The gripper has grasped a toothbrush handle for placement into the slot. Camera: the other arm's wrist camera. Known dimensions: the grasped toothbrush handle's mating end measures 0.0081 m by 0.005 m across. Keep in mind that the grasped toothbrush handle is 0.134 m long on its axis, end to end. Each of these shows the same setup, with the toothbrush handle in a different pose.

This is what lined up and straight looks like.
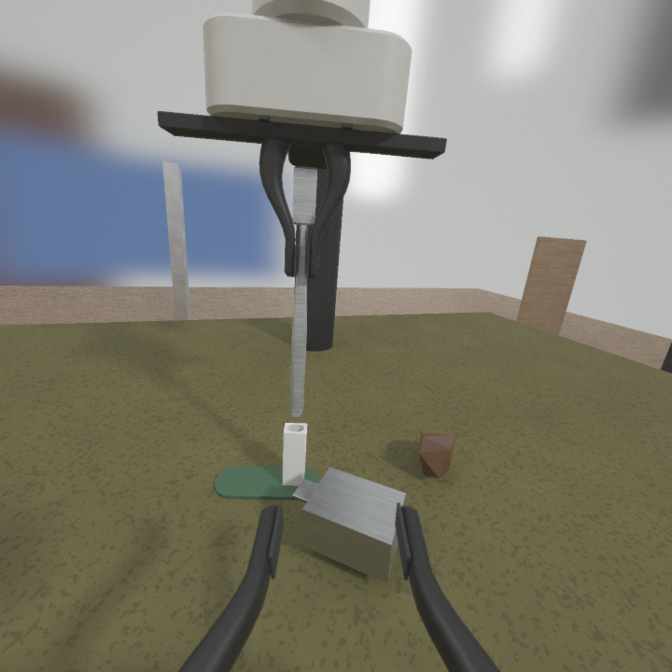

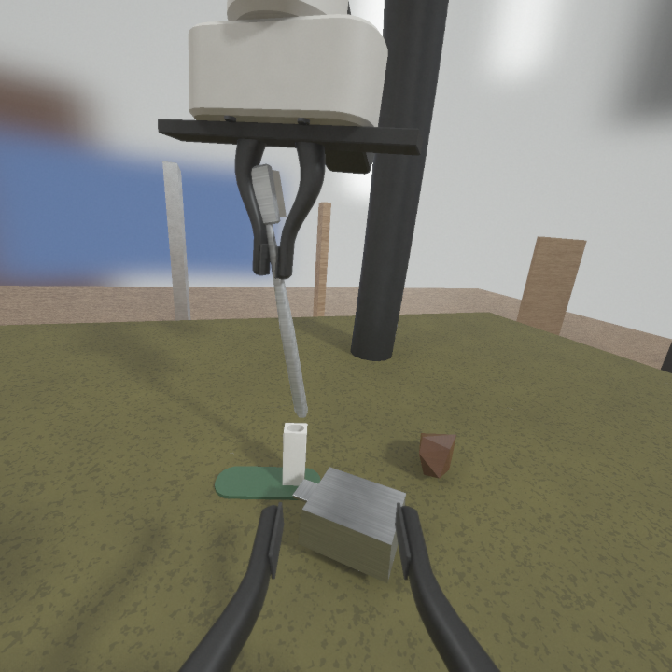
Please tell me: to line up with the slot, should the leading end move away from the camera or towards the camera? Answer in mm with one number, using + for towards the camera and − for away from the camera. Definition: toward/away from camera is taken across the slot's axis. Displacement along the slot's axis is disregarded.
-2.1

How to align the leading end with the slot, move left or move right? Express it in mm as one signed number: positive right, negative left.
-3.6

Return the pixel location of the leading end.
(302, 416)

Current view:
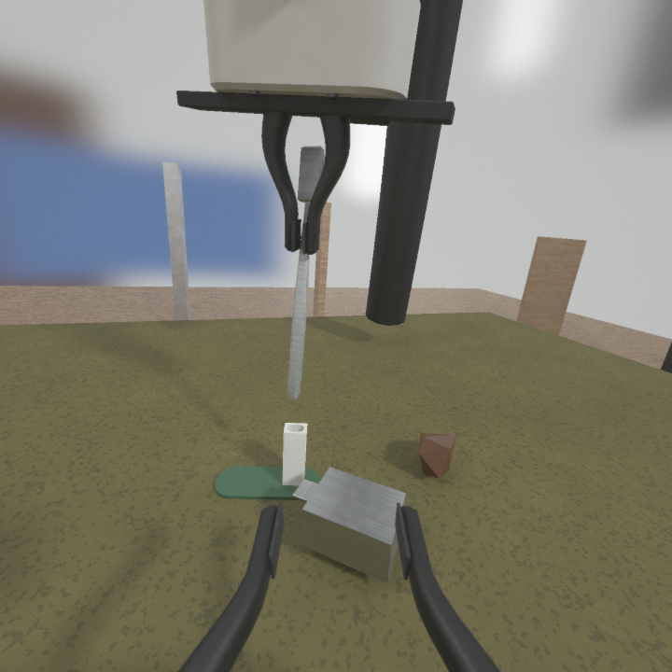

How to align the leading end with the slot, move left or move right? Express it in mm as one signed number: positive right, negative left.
2.2

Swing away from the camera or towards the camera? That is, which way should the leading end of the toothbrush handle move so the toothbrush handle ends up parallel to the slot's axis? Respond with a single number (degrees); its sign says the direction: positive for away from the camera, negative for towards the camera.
5.2

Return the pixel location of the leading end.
(293, 397)

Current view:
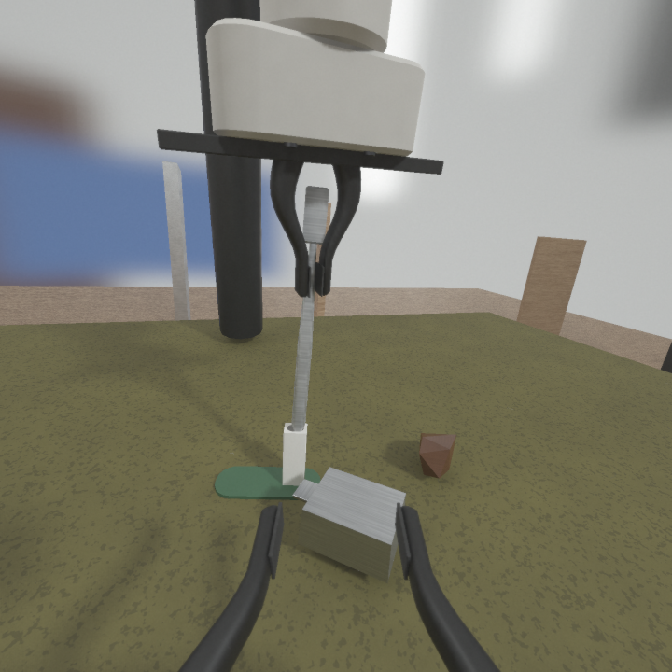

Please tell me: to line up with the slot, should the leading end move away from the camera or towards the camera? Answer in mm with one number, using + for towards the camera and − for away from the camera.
-2.4

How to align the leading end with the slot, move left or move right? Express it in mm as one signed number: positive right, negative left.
-1.3

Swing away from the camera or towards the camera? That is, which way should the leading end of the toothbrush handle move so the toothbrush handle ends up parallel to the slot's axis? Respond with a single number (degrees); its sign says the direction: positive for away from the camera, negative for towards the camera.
0.0

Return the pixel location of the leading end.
(297, 430)

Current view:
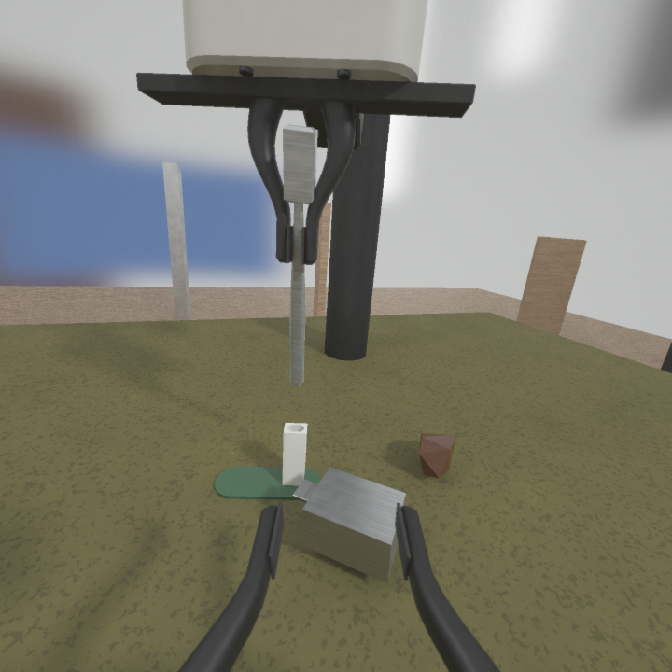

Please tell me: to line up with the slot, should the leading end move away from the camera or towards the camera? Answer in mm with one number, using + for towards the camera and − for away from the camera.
8.5

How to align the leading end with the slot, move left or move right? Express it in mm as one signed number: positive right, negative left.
0.2

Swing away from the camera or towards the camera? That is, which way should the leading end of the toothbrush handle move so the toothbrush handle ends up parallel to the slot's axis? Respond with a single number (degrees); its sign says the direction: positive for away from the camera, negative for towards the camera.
-21.5

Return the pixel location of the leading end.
(297, 384)

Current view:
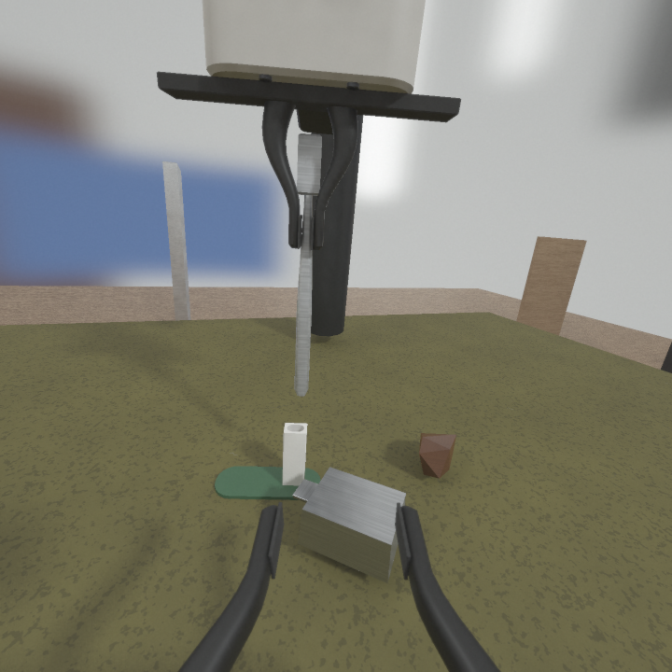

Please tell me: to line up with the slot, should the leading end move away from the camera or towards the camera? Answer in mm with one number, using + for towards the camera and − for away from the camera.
0.0

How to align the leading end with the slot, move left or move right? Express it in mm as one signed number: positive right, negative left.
-2.4

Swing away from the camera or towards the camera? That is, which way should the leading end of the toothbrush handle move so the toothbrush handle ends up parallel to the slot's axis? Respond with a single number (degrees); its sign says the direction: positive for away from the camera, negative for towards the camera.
0.8

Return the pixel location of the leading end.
(301, 394)

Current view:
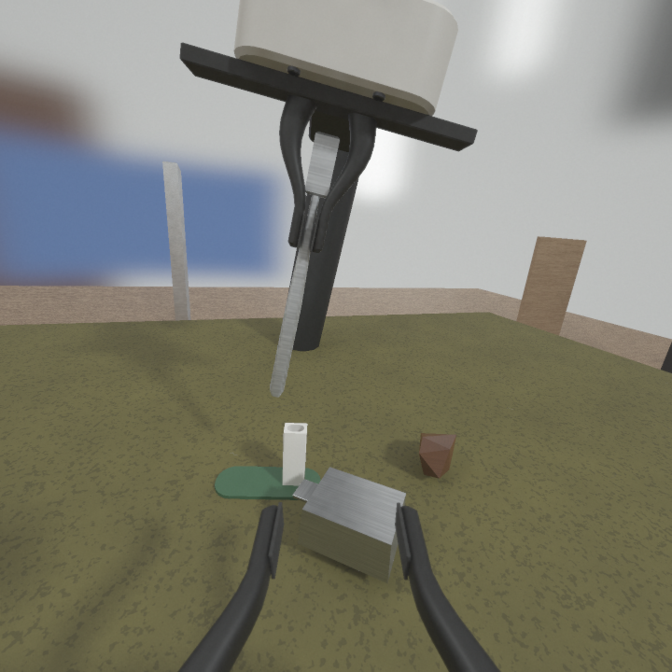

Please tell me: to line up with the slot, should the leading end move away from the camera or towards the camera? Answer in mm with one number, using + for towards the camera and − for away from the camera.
-2.7

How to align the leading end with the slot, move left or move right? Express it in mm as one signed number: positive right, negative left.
12.3

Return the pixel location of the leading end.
(275, 395)

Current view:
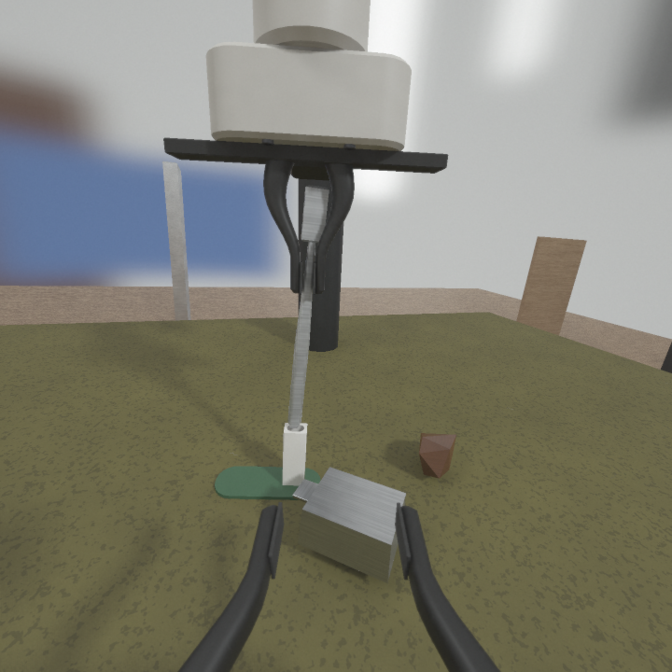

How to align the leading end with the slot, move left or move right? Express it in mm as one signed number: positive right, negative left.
1.1

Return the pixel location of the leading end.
(293, 426)
